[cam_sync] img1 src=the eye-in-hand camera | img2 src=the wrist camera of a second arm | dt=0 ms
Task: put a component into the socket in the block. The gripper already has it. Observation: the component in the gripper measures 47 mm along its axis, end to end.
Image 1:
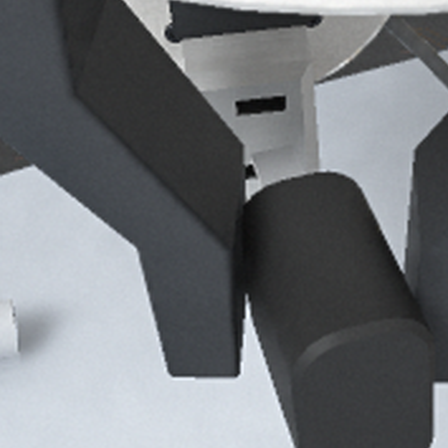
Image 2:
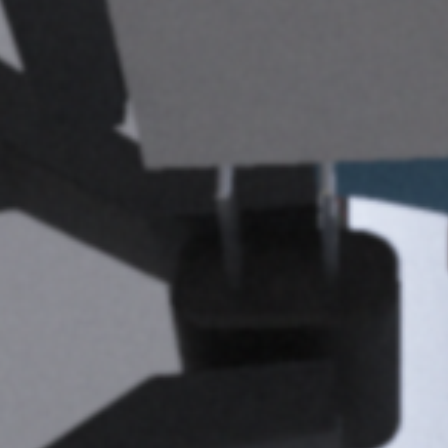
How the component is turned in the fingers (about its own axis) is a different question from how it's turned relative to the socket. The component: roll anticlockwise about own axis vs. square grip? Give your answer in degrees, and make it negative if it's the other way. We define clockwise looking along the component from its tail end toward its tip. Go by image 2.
5

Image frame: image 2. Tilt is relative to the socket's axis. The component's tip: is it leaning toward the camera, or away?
away

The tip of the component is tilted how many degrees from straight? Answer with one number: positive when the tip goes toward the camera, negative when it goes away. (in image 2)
-9°

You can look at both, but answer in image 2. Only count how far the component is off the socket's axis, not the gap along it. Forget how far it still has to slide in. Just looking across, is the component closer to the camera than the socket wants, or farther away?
closer

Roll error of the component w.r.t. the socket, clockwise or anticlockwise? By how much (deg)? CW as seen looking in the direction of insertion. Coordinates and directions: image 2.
1° anticlockwise

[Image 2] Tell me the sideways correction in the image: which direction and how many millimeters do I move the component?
Left, 1.3 mm

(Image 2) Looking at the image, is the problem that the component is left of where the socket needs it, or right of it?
It's right of it.

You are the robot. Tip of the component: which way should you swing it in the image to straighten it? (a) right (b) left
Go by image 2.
b
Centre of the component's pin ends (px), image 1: (275, 184)
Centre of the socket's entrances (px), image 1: (264, 138)
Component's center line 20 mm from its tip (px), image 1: (310, 271)
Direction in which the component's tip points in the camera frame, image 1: [-0.26, -0.67, 0.70]
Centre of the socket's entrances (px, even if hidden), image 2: (257, 119)
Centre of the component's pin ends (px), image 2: (275, 176)
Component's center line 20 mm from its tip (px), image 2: (285, 287)
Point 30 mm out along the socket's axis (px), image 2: (276, 263)
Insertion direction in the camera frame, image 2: [-0.06, -0.70, -0.71]
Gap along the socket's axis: 10.0 mm
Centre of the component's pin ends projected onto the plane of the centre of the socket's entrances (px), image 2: (268, 124)
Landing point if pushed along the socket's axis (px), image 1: (270, 144)
